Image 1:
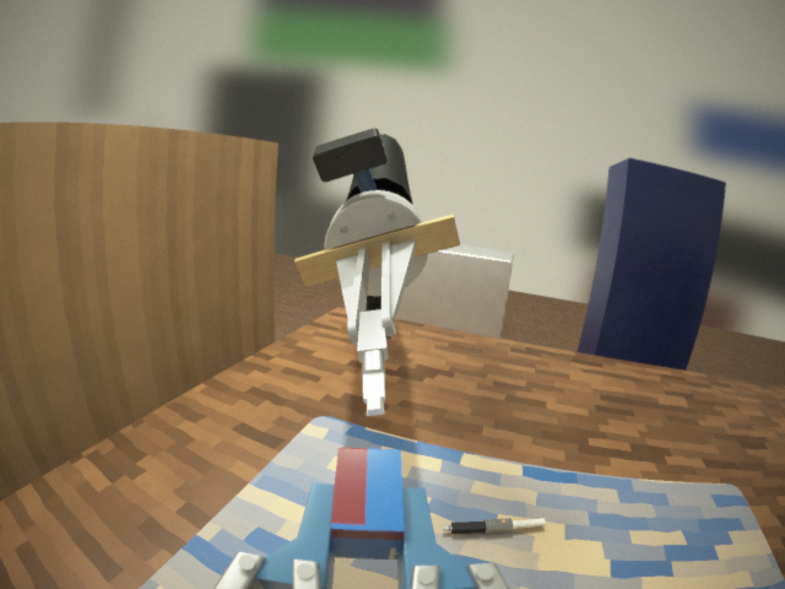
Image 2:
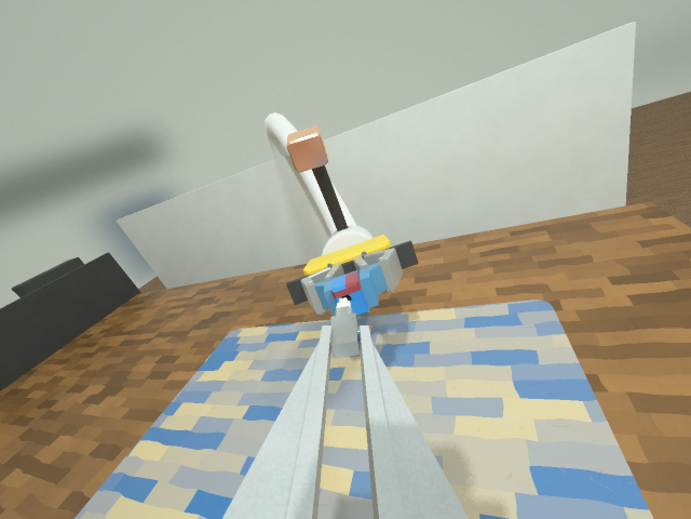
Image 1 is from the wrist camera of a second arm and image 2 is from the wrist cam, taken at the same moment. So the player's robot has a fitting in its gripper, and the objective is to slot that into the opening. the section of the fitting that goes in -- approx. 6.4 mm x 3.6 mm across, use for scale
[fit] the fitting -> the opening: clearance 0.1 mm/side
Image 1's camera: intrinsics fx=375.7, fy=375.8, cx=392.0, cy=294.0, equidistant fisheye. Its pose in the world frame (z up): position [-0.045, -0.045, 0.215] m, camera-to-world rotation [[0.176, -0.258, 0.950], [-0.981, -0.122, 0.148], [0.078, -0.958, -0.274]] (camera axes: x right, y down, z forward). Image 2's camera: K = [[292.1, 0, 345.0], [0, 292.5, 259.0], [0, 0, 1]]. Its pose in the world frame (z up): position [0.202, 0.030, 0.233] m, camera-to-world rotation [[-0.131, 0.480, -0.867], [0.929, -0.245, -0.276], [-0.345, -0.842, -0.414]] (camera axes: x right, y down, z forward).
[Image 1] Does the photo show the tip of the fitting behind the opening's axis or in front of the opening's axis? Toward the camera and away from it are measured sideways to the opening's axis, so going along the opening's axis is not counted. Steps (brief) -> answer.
Image 1: tip at [374, 412], opening at [373, 460]
Image 2: tip at [343, 301], opening at [346, 298]
Let g be the gap along the axis, d the offset away from image 1's camera, and s the offset to the right in image 1
s ≈ -0.1 mm
In image 1 it looks 17.0 mm out along the axis: 0.82 g - 0.57 d = 17.0
In image 2 it looks 1.6 mm out along the axis: 0.33 g + 0.88 d + 0.34 s = 1.6
Solving: g = 17.5 mm, d = -4.7 mm
Answer: In front
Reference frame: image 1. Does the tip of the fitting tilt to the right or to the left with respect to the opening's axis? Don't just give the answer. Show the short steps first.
Tip at [374, 412]
50 mm back along its center line: [372, 328]
If it were straight, that would be at [377, 329]
The difference has a component of 4.9 px to the left
At about 2.2 px/mm, that's 4.9 / 2.2 = 2.2 mm
Its back end leans asin(2.2 / 50) = 3° that way, so its tip points to the right
Answer: Right
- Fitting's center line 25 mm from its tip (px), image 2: [344, 316]
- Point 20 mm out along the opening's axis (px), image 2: [345, 309]
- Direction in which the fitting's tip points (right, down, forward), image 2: [-0.02, -0.17, 0.98]
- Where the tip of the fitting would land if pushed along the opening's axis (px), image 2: [344, 291]
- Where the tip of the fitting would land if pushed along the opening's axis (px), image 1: [373, 451]
